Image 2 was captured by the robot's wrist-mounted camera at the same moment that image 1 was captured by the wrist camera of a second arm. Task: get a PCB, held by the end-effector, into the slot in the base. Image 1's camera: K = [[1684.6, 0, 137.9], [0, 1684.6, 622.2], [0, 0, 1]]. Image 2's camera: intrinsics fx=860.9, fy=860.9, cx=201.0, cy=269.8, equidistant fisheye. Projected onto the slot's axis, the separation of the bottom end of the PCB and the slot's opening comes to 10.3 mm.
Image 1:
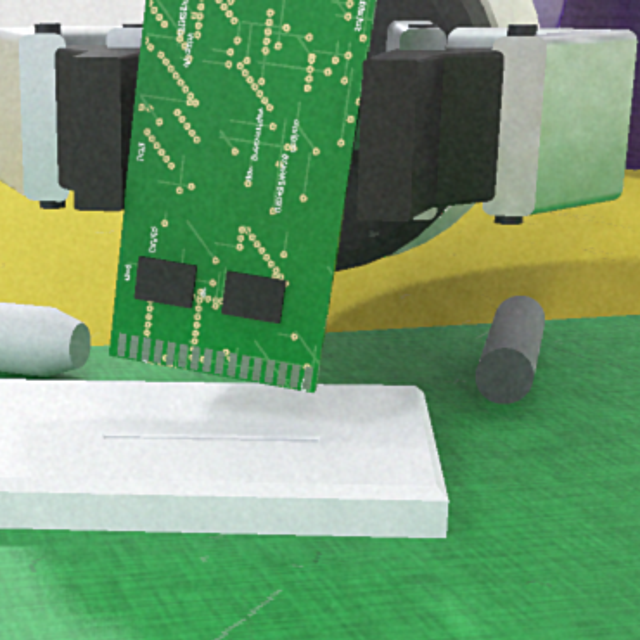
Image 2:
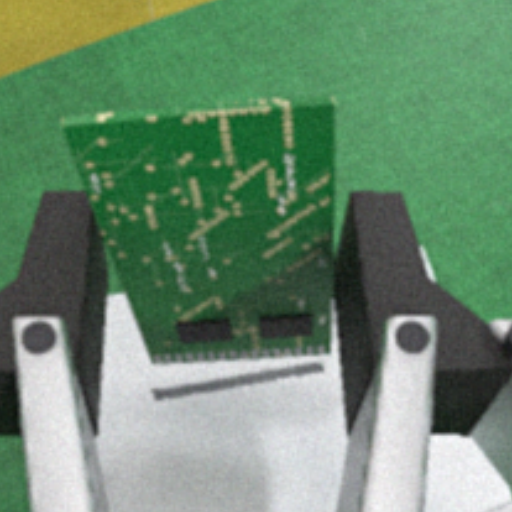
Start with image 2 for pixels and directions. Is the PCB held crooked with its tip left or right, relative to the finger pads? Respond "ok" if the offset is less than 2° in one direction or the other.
right
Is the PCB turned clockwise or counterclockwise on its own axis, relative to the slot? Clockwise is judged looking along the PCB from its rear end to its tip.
clockwise
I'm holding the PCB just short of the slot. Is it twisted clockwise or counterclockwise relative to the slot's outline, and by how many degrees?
Clockwise, 11 degrees.
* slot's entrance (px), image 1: (210, 437)
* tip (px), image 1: (211, 373)
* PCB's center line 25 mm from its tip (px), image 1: (231, 212)
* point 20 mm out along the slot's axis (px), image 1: (211, 312)
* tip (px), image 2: (241, 356)
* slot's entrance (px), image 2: (239, 380)
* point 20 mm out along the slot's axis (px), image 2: (243, 331)
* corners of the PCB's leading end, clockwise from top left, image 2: (152, 357), (331, 347), (331, 355), (152, 365)
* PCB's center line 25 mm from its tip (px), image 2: (228, 287)
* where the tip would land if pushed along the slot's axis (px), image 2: (239, 380)
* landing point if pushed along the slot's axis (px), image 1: (210, 437)
